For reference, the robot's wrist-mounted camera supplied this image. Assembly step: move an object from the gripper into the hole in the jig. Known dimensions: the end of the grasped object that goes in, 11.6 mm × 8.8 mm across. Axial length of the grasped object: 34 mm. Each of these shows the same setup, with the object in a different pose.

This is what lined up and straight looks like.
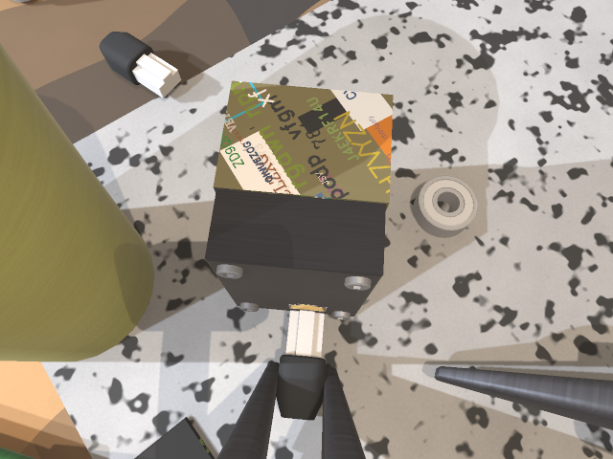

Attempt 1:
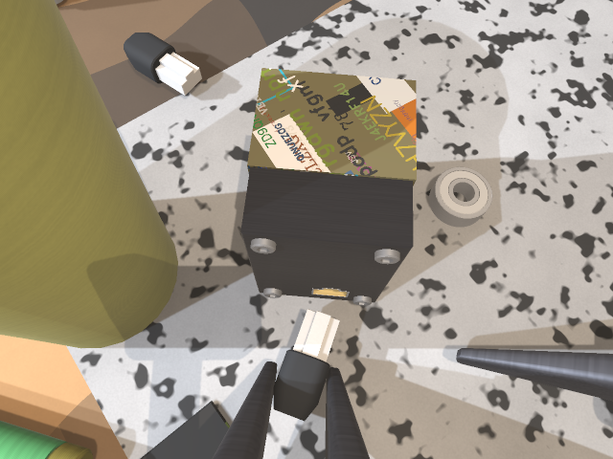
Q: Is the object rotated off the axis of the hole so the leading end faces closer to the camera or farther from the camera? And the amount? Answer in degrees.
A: Farther, 1°
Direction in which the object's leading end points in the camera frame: [0.33, -0.87, 0.36]
